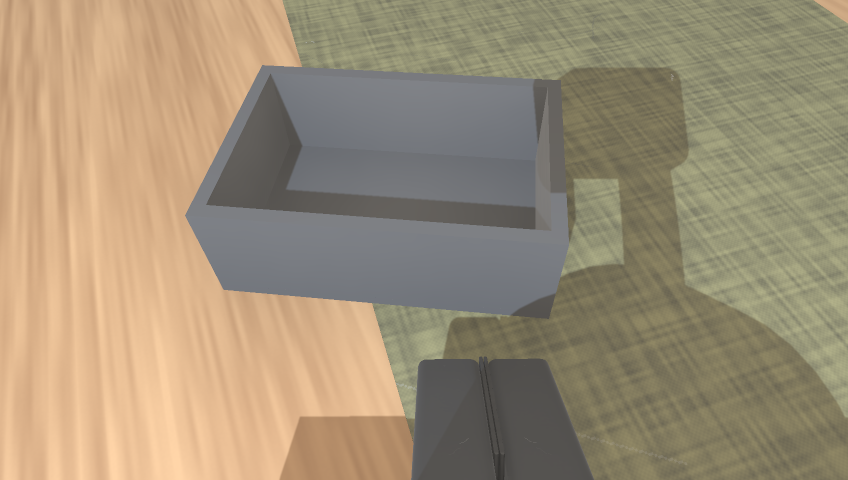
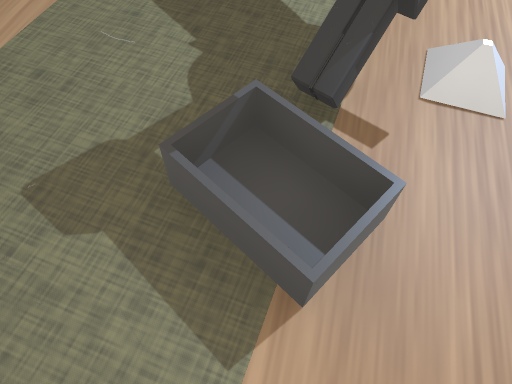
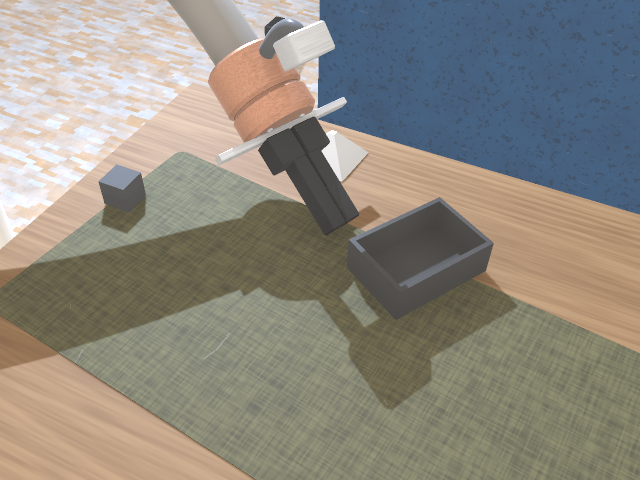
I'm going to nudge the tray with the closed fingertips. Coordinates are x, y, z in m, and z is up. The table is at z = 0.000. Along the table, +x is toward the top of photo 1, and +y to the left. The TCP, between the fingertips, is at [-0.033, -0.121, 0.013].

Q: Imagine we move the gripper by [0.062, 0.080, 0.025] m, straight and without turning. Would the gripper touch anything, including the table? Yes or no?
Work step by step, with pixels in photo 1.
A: Path of the gripper's tip: [482, 400] to [173, 144]
Height above the table: 0.013 m to 0.038 m
After 0.050 m, a finger hits the tray at [372, 229].
Answer: Yes
